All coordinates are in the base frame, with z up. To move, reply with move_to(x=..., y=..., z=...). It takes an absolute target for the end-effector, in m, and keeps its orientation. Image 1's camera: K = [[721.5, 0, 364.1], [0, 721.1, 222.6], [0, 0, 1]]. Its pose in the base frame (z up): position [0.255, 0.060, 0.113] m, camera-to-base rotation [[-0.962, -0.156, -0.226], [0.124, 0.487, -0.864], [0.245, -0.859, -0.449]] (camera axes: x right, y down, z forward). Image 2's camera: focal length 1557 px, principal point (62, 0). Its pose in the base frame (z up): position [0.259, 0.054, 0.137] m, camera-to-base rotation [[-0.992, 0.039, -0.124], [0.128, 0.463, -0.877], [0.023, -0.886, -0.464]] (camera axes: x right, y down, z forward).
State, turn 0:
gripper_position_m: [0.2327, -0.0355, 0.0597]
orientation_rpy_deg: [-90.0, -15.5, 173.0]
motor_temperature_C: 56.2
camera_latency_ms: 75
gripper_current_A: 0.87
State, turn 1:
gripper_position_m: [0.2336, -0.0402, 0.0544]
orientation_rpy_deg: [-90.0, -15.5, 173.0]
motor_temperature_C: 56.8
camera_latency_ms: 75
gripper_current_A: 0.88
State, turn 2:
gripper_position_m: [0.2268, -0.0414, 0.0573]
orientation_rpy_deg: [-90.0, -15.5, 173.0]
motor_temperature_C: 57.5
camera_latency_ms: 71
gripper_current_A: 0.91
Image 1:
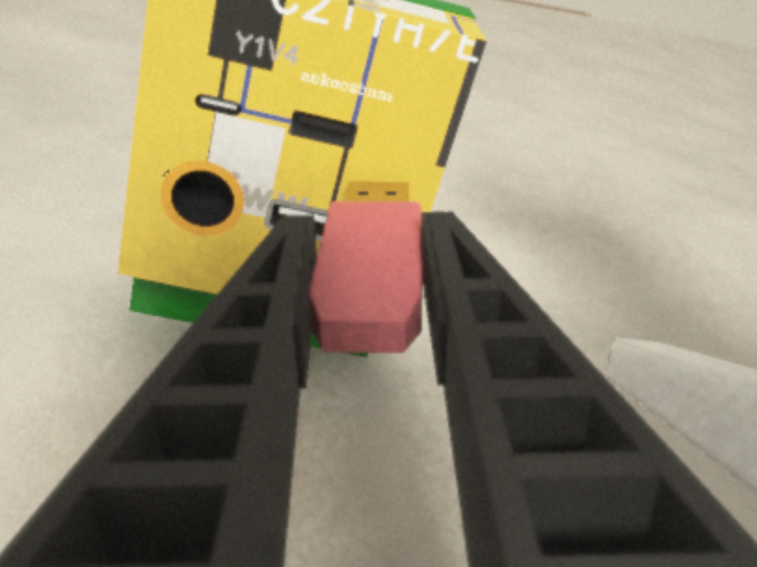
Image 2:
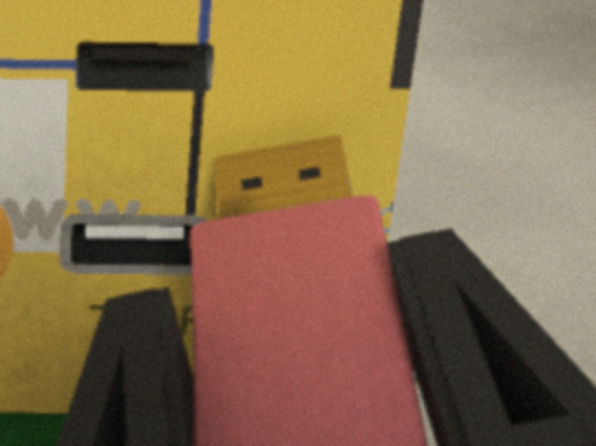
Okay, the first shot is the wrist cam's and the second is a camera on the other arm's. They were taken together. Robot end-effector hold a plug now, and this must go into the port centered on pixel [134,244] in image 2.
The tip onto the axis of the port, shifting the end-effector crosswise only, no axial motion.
move_to(x=0.2400, y=-0.0430, z=0.0466)
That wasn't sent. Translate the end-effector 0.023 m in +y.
move_to(x=0.2268, y=-0.0184, z=0.0573)
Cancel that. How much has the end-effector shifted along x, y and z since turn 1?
[-0.0068, -0.0012, 0.0029]
